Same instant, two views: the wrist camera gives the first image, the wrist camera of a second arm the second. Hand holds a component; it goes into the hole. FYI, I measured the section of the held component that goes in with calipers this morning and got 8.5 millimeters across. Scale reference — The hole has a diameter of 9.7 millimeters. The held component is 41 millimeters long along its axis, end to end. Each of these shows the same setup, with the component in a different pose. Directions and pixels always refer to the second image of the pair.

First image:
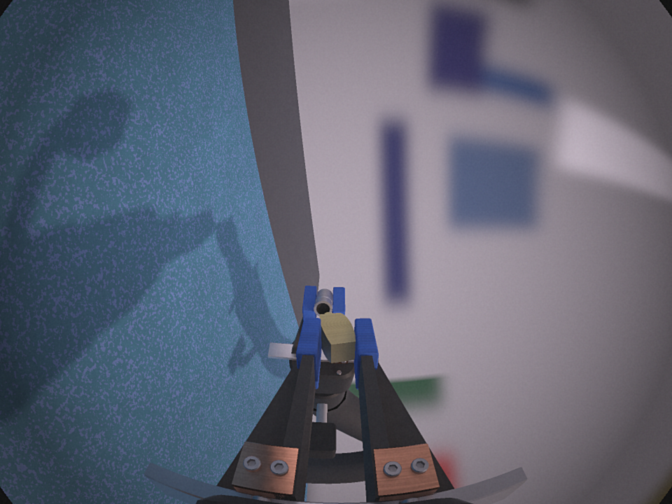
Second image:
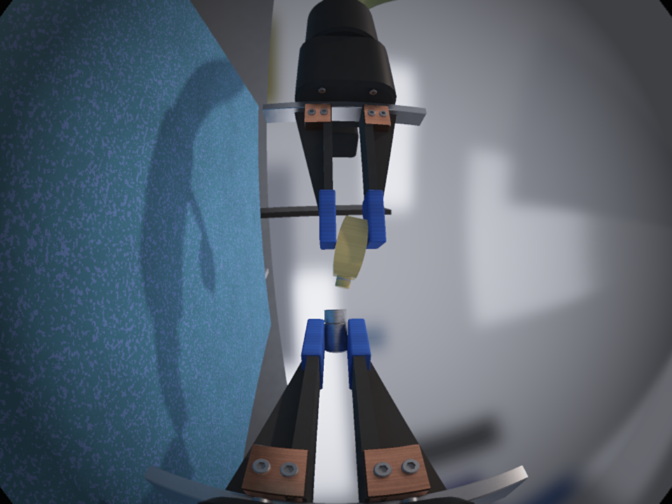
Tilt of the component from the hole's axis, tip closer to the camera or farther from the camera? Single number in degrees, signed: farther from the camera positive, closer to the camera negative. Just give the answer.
-2

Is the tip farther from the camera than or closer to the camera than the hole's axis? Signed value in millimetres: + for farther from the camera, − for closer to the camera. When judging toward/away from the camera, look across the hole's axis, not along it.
0
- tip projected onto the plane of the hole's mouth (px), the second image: (342, 309)

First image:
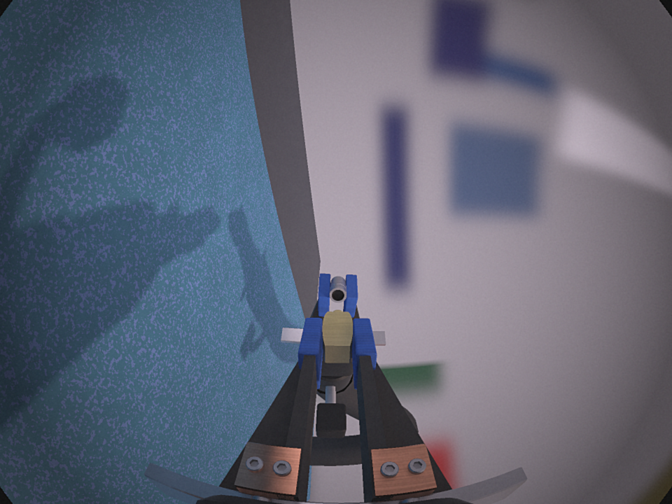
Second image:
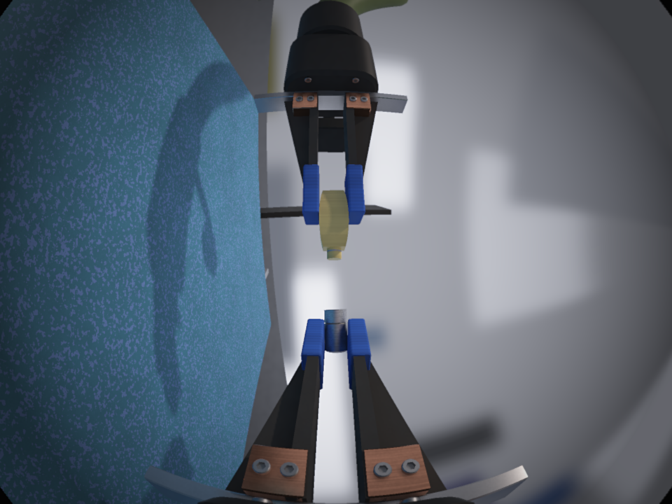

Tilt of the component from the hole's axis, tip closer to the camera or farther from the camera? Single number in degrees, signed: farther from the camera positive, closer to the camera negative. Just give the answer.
0

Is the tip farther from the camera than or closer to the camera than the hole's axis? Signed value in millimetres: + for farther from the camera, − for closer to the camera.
0
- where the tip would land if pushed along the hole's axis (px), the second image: (335, 309)

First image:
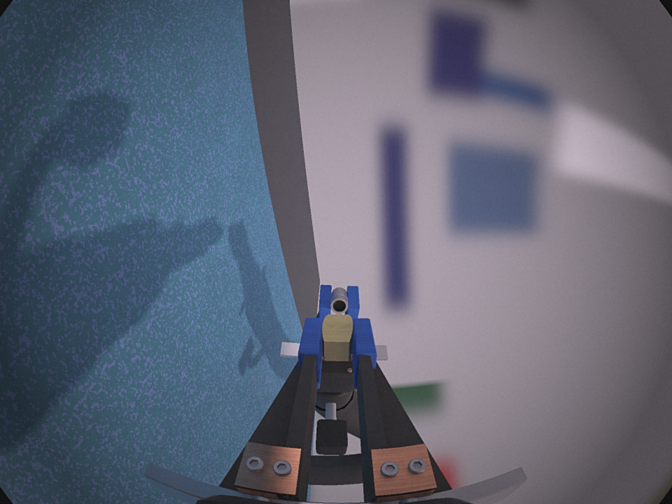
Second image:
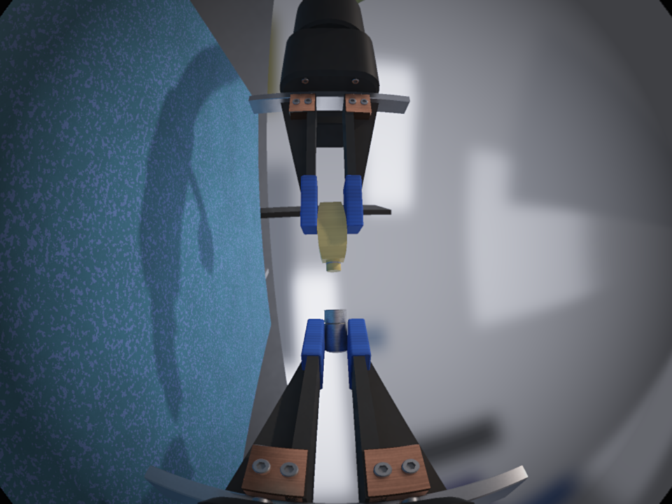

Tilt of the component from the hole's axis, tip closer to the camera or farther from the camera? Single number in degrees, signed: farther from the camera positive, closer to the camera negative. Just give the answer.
-2

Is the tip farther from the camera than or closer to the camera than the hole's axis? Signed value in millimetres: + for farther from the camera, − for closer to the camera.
0
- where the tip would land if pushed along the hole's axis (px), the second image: (334, 309)
